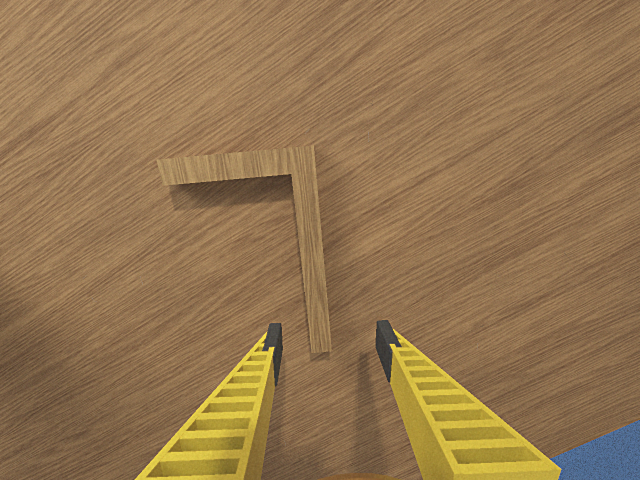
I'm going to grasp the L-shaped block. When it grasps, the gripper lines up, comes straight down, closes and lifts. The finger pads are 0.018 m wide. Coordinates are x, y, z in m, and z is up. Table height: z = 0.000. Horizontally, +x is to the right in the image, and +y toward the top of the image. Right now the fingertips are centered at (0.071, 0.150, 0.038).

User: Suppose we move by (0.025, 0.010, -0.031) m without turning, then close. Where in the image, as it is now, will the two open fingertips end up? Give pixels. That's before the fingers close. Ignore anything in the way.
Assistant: (320, 298) and (399, 296)

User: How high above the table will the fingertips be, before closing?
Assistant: 0.008 m

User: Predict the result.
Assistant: A finger hits the L-shaped block on the way in.

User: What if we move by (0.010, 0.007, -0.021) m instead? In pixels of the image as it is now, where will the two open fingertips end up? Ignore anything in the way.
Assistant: (299, 309) and (383, 307)

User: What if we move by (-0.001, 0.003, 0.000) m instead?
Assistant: (280, 332) and (374, 330)

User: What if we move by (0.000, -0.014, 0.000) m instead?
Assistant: (283, 354) and (374, 351)

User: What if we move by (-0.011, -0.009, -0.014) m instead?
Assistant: (269, 335) and (354, 333)
